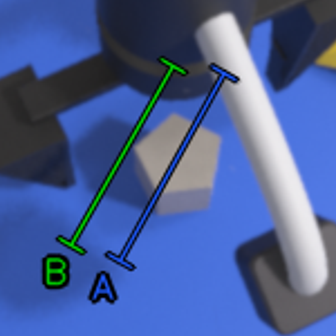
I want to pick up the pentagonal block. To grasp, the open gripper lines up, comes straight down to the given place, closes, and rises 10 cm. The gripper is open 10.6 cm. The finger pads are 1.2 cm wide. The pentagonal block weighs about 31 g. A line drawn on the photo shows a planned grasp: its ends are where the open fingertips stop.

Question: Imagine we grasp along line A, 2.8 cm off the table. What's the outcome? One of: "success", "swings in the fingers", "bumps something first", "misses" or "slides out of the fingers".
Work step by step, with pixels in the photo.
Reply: Open fingertips: (120, 261) and (224, 73)
Way in: clear.
The fingers overlap it by 0.4 cm from their tips.
Width at the pads: 3.8 cm
Once gripped, the pads press on it head-on.
Weight: about 31 g
Center of mass: (179, 167), 0.1 cm horizontally from the middle of where it's gripped
The pads can hold that.
Answer: success
